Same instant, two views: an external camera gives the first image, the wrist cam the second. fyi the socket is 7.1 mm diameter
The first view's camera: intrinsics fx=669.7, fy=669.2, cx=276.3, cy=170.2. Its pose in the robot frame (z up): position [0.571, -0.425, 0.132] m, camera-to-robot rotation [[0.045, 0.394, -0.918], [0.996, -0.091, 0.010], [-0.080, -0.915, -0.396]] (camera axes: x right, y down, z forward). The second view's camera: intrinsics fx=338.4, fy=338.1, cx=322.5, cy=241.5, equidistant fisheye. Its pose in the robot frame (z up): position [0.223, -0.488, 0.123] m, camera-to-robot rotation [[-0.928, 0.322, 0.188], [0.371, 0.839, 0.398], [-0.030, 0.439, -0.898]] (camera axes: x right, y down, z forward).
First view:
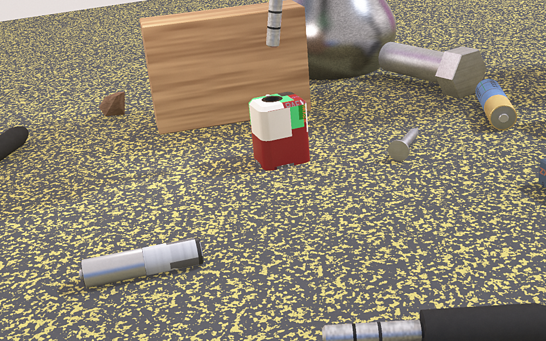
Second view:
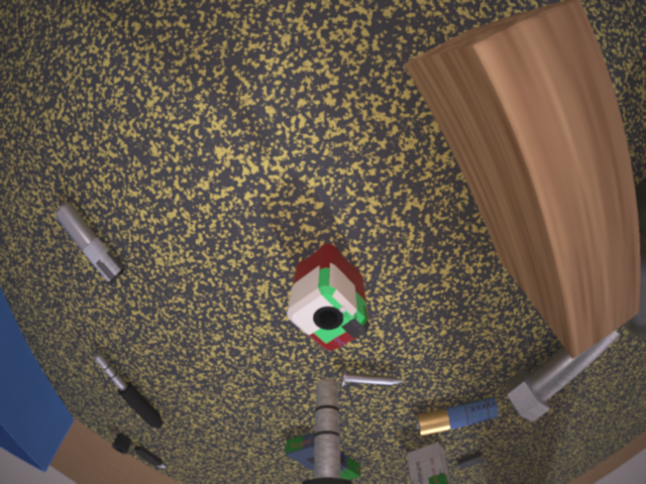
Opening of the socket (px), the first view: [272, 99]
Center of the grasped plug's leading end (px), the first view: [272, 46]
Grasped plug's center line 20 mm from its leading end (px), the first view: [275, 4]
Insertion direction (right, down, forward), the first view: [0.08, 0.91, 0.40]
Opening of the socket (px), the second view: [328, 318]
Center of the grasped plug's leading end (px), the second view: [326, 382]
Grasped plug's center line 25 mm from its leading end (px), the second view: [327, 465]
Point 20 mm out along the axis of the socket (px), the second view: [327, 360]
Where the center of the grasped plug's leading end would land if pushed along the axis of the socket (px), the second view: [328, 324]
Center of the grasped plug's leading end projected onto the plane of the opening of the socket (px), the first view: [276, 99]

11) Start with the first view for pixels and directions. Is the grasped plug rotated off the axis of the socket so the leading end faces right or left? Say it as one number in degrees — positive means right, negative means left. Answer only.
-9

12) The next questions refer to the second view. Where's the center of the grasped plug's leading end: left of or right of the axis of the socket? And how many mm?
Right, 0.1 mm
